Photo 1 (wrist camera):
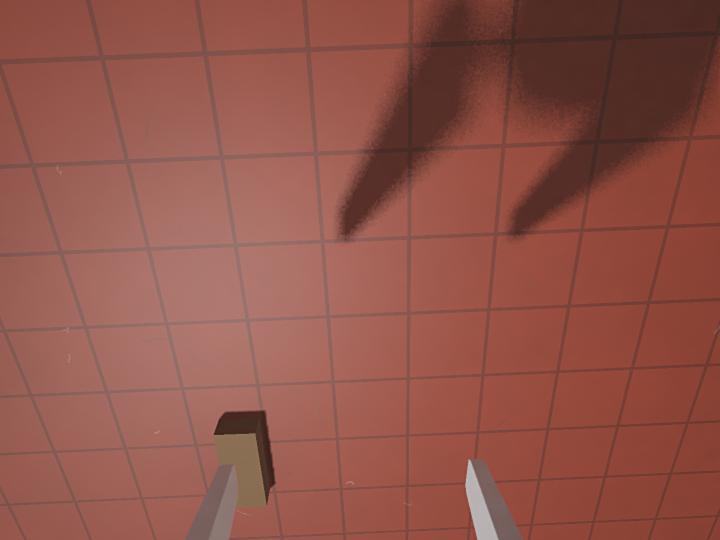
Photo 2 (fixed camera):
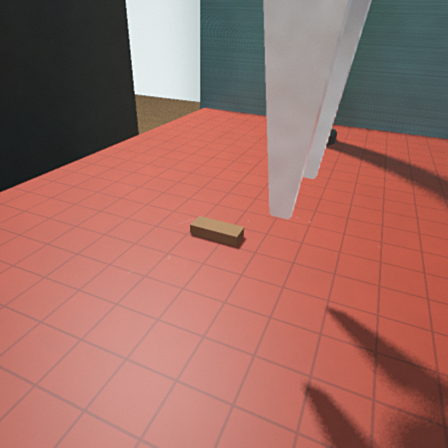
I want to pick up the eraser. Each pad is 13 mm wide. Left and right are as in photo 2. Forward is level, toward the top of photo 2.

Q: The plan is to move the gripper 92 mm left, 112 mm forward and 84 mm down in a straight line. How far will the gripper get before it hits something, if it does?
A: All the way
